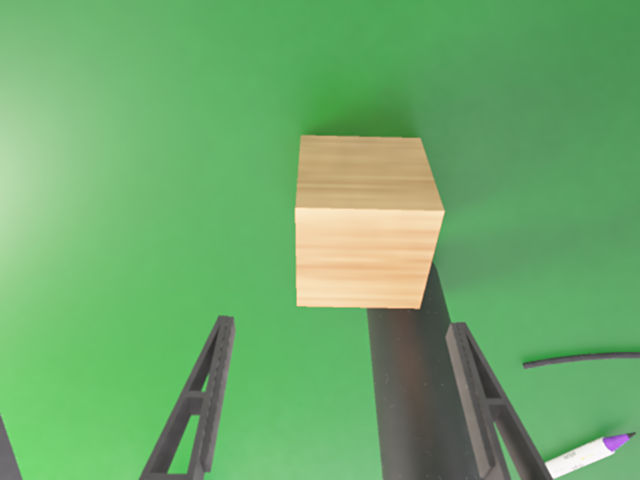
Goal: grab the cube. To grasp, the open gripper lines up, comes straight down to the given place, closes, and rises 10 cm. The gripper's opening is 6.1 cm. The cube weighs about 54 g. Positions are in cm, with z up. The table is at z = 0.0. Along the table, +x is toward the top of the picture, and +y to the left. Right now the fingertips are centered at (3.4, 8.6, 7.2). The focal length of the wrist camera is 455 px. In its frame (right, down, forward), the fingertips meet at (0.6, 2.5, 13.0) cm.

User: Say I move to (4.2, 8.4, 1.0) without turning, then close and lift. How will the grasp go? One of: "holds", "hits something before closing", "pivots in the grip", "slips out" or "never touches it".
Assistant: holds

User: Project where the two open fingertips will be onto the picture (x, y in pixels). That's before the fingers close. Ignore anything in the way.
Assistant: (263, 179) and (424, 185)

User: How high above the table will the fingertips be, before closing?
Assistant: 1.0 cm
